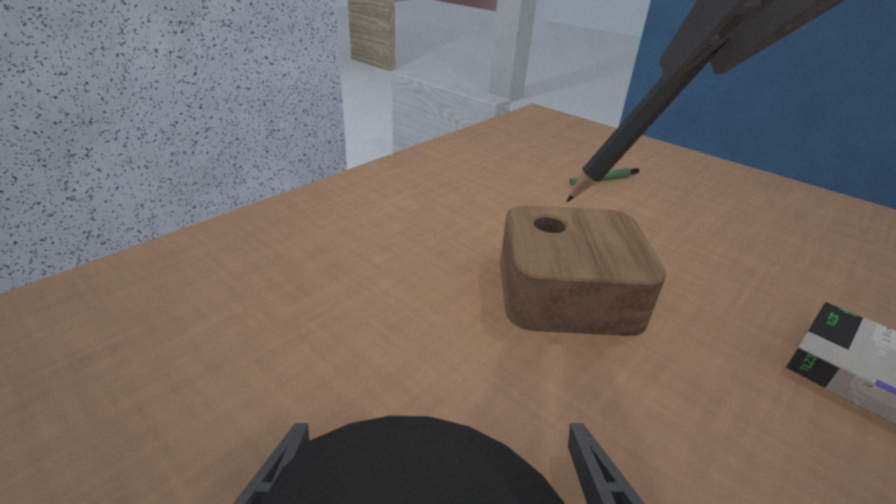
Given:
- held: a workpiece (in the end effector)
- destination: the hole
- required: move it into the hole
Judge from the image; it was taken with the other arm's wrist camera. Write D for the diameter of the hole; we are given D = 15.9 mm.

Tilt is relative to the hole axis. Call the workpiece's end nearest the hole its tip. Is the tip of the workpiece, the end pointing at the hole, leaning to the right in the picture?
No
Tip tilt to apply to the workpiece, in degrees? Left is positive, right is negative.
-28.2°
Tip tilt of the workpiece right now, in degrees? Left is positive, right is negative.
+28.2°
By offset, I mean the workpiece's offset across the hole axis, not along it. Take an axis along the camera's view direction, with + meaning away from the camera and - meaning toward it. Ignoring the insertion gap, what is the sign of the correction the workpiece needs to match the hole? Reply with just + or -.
-
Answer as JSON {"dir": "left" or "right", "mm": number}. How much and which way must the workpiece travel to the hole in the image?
{"dir": "left", "mm": 6}
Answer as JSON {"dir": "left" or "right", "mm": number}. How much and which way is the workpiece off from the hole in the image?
{"dir": "right", "mm": 6}
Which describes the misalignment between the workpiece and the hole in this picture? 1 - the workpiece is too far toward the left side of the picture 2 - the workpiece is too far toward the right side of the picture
2
